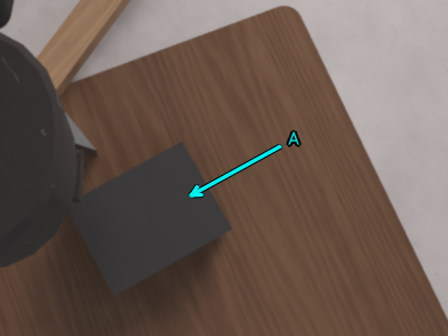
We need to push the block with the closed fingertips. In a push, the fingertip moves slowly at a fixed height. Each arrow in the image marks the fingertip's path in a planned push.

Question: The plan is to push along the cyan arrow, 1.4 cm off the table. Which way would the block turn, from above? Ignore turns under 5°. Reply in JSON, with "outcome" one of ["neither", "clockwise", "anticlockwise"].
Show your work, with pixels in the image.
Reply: The push goes from (279, 146) to (191, 195).
In the image, it goes mostly left.
The center of mass is at (147, 219).
The push's line passes through the center of mass.
Pushing left, through the center of mass, slides it with almost no turn.
Answer: {"outcome": "neither"}
